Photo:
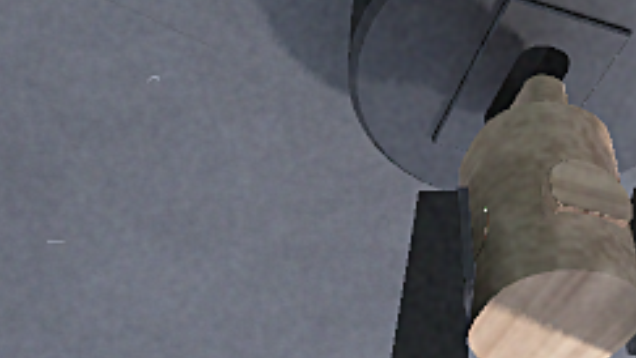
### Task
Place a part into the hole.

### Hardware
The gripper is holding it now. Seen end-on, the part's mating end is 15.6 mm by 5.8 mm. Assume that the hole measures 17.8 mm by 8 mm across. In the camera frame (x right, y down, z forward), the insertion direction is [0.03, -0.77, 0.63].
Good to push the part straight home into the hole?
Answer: Yes. It's lined up and straight, so guide it straight in.
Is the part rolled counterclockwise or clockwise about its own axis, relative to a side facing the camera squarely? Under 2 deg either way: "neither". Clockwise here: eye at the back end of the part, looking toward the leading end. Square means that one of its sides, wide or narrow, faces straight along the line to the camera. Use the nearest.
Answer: Clockwise
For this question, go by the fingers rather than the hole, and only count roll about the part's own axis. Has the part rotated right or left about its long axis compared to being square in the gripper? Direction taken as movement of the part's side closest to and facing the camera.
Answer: Right
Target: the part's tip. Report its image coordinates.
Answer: (526, 114)
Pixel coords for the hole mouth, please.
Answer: (525, 93)
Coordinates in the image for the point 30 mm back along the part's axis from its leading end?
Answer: (549, 278)
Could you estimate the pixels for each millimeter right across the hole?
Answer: 6.9
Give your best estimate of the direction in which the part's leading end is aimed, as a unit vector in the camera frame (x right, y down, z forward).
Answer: [0.03, -0.77, 0.63]
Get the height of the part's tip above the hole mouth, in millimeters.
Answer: 4.6 mm
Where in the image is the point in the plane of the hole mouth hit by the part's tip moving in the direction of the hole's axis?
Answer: (523, 93)
